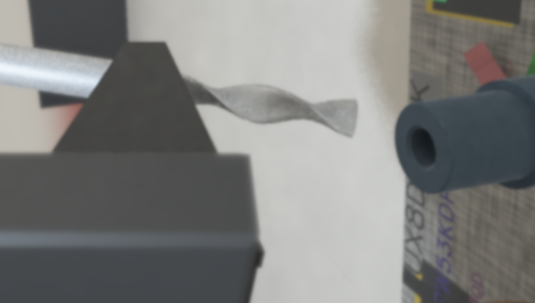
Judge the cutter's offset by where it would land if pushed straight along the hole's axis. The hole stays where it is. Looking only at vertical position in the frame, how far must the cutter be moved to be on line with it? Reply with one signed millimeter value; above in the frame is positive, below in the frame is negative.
-6.9 mm

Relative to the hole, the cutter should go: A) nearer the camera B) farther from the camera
B

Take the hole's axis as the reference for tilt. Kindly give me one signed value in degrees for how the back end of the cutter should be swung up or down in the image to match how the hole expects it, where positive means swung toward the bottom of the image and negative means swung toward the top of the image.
+17°

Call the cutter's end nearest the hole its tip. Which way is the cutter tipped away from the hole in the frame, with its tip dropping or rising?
dropping

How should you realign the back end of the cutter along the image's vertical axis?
Tilt it down

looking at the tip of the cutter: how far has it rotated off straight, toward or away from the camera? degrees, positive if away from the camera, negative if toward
-5°

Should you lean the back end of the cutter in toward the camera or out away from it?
toward
